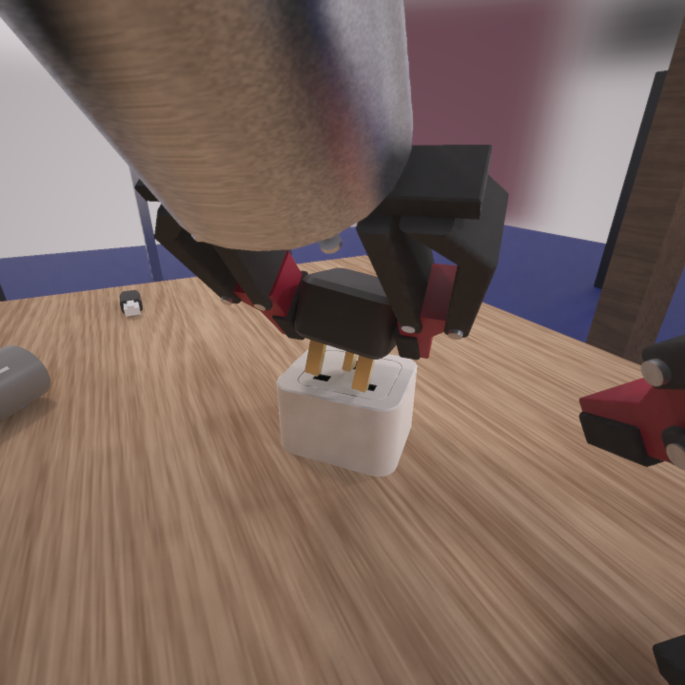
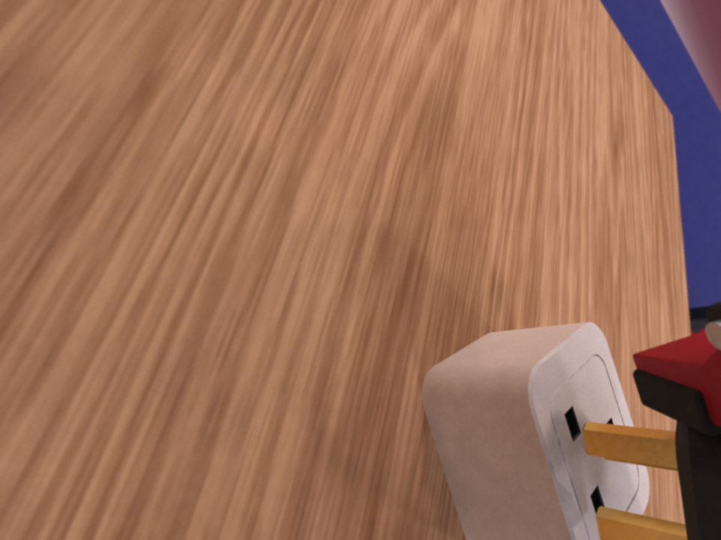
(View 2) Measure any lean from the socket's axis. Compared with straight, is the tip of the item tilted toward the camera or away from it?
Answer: The tip is tilted 12° toward the camera.

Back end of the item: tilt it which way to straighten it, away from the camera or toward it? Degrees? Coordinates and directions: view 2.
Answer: Toward the camera, 12°

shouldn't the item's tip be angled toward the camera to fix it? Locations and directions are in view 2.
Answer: no

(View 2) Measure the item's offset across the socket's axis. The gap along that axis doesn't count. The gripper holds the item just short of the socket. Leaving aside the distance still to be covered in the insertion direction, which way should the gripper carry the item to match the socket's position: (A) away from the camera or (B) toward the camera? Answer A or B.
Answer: A

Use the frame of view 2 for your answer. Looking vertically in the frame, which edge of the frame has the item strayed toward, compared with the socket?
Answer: The bottom edge

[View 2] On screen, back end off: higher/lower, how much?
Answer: Lower, 2°
